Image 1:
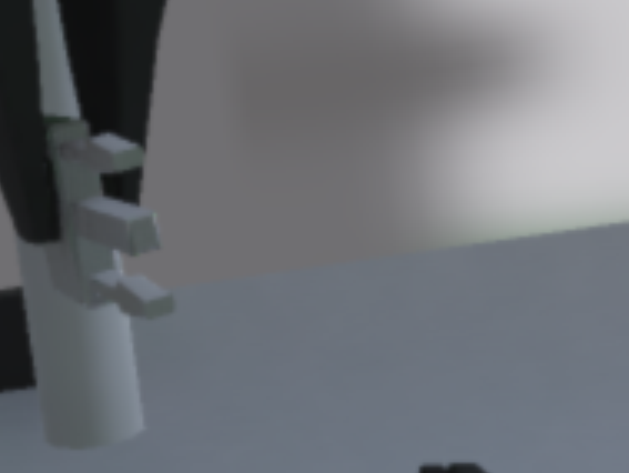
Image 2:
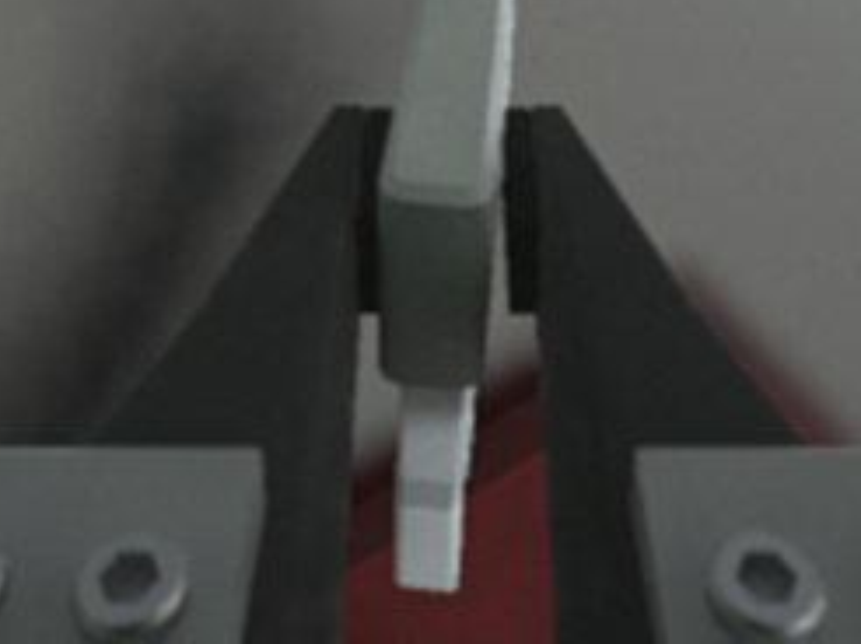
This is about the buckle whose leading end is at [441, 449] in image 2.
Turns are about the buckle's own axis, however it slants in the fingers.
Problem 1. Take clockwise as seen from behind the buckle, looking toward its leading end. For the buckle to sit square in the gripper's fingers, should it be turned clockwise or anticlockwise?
Anticlockwise
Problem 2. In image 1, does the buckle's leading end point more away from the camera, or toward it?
Toward
